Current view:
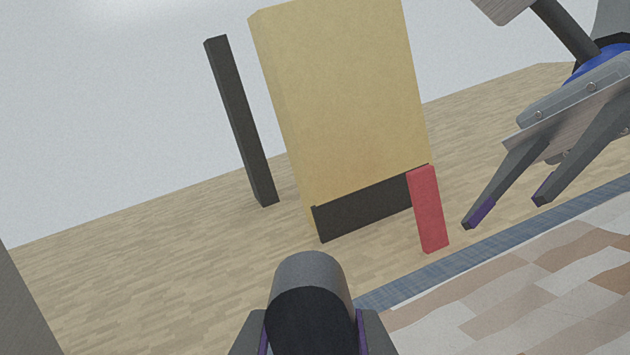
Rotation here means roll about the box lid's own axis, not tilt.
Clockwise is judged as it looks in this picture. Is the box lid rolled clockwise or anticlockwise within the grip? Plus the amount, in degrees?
Anticlockwise, 15 deg
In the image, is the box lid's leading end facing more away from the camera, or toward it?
Away
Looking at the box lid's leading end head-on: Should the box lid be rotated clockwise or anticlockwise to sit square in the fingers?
Anticlockwise
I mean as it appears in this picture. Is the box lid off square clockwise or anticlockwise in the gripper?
Anticlockwise
